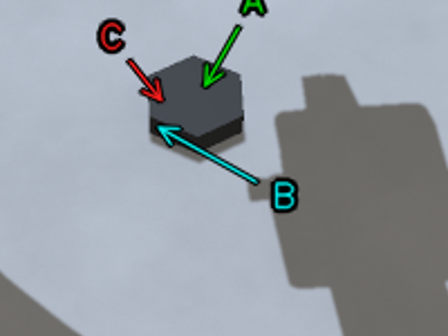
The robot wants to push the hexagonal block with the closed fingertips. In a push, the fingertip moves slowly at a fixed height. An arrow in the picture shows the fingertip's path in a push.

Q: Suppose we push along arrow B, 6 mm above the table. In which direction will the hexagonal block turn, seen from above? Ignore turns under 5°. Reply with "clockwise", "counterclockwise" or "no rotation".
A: clockwise
